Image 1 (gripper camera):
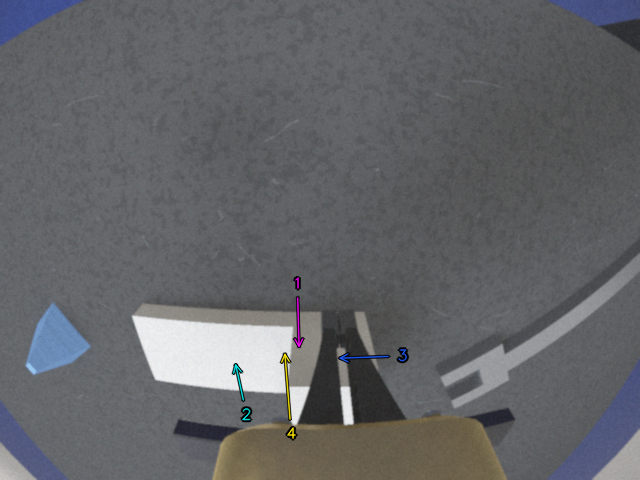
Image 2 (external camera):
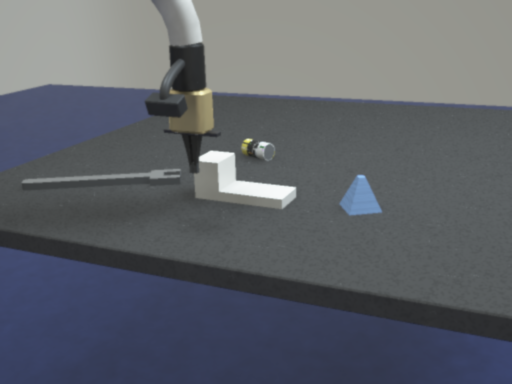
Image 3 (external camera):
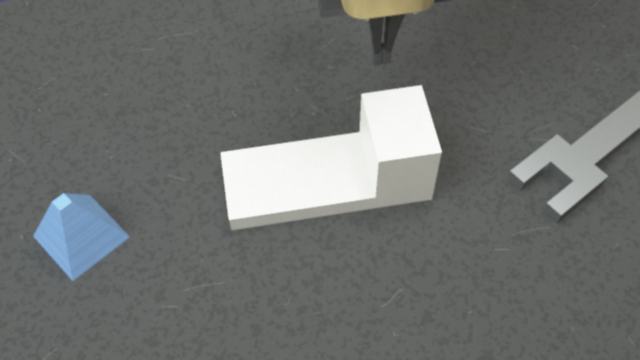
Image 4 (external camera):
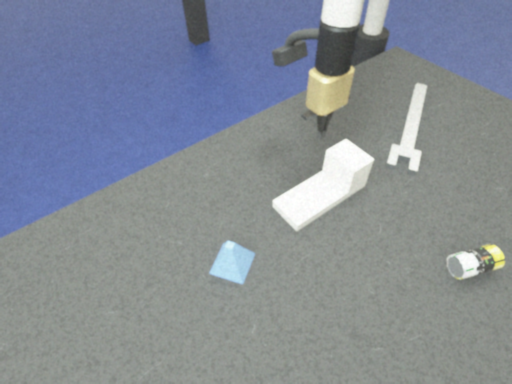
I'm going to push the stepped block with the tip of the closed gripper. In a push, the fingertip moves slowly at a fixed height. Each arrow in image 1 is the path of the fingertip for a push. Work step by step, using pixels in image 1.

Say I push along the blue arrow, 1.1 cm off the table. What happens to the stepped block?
Center of mass: [283, 370]
Path: [388, 356] to [340, 358]
The line of the push goes through the center of mass.
That leaves almost no lever to turn it.
Answer: It slides along with almost no turn.
